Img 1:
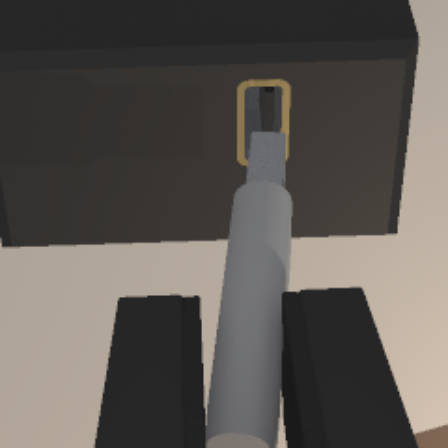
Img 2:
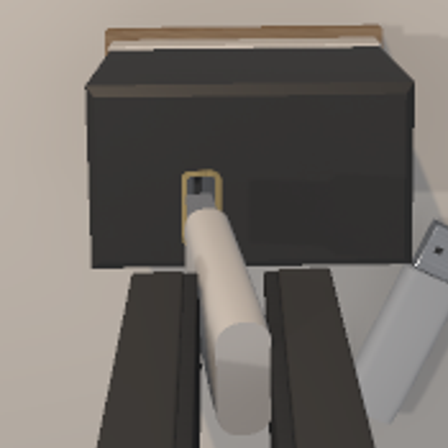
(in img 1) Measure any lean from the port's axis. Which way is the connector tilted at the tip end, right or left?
Right

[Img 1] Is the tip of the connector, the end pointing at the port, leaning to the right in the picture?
Yes
